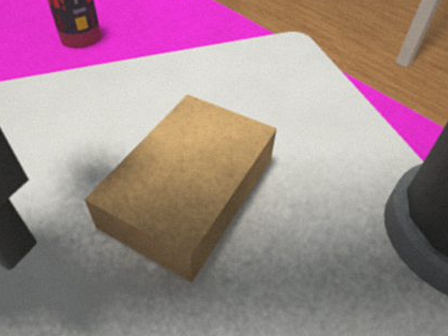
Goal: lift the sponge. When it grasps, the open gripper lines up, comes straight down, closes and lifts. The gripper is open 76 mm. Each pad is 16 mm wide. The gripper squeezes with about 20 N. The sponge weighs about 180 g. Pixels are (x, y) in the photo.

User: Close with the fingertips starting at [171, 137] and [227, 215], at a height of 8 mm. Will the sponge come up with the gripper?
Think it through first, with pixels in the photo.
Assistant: Way in: a finger hits the sponge at [166, 116].
Answer: No.
